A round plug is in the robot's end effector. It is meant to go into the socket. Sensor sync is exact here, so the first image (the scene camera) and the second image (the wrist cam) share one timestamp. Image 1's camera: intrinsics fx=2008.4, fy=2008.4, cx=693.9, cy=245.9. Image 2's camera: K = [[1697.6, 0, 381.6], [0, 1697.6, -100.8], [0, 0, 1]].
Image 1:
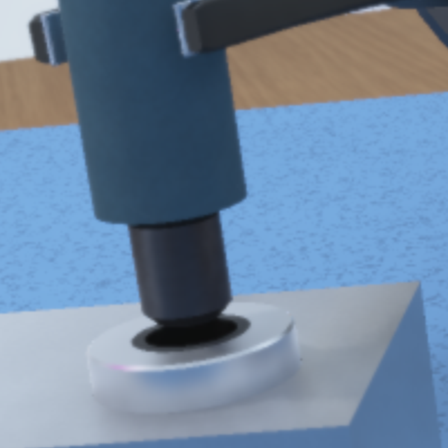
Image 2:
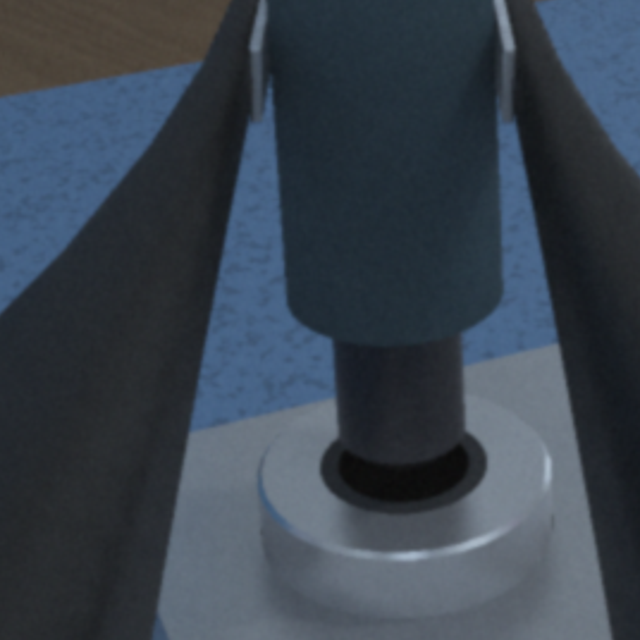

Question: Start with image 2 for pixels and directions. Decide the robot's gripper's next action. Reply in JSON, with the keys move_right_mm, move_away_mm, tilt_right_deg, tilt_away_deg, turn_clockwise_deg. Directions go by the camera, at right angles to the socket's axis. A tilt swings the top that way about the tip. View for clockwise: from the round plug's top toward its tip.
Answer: {"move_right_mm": 0.0, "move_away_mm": 0.1, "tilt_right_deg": 0, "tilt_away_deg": 0, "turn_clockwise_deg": 0}
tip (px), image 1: (189, 317)
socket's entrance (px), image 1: (191, 332)
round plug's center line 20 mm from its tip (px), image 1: (163, 154)
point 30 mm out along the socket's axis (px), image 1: (151, 86)
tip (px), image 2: (402, 444)
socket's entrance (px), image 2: (403, 463)
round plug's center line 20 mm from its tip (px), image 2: (391, 222)
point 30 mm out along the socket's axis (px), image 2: (387, 127)
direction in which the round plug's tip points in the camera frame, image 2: [0.05, 0.97, 0.25]
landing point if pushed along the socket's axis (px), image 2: (403, 464)
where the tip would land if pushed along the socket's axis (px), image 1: (191, 332)
